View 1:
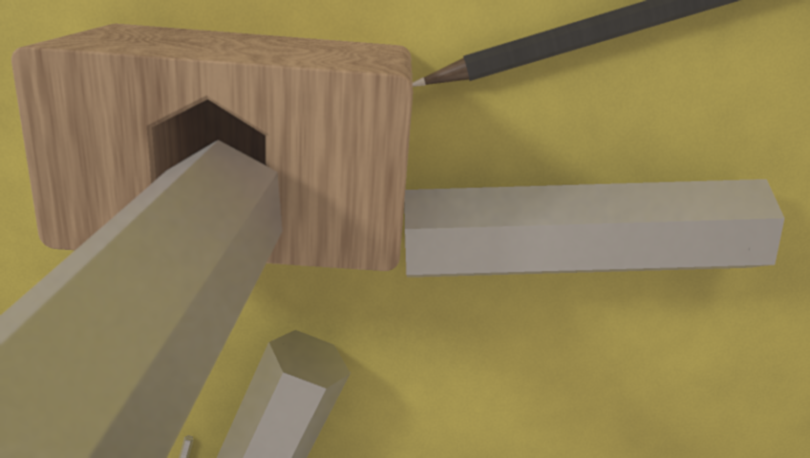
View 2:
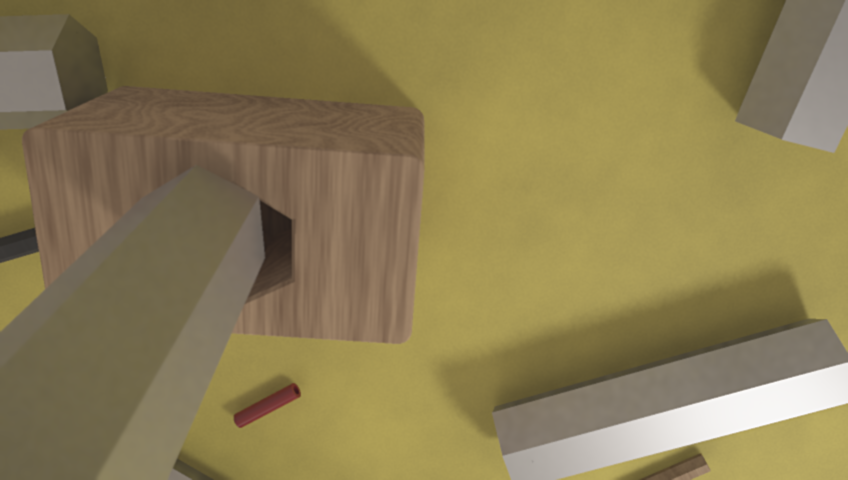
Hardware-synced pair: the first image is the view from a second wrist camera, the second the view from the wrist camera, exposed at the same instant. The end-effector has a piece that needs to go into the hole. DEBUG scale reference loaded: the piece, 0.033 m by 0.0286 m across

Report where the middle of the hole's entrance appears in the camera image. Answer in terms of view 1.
(209, 163)
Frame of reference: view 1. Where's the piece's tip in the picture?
(225, 201)
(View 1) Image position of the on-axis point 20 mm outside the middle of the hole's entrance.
(186, 189)
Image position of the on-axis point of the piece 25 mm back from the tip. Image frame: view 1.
(193, 241)
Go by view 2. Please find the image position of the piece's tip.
(204, 228)
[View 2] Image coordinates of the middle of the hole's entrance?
(235, 246)
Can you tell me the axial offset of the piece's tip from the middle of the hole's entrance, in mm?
6.9
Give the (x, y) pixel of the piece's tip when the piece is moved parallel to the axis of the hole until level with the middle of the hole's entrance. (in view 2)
(212, 218)
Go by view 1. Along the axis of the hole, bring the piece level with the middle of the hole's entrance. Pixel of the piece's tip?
(231, 192)
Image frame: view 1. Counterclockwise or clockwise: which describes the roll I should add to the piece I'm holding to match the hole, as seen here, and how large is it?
Clockwise, 4.3°.
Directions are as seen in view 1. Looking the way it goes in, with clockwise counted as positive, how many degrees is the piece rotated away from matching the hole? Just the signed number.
-4.3
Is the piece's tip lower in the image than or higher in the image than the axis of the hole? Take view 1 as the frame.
Lower
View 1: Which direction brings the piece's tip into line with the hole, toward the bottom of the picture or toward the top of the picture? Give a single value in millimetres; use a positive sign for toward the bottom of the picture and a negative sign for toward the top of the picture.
-8.1
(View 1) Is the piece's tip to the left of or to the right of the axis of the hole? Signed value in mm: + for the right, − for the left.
+5.1
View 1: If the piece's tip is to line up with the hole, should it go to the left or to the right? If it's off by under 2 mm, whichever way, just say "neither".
Left
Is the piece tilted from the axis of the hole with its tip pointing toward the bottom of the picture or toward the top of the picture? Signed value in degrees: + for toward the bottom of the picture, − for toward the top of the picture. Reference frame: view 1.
-0.7
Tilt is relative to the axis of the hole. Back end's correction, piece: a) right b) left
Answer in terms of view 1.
a
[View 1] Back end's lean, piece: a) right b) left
b
